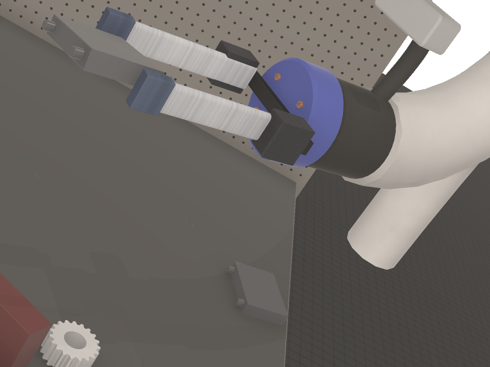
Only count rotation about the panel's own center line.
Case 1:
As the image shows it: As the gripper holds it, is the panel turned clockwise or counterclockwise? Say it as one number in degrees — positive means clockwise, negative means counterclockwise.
-12
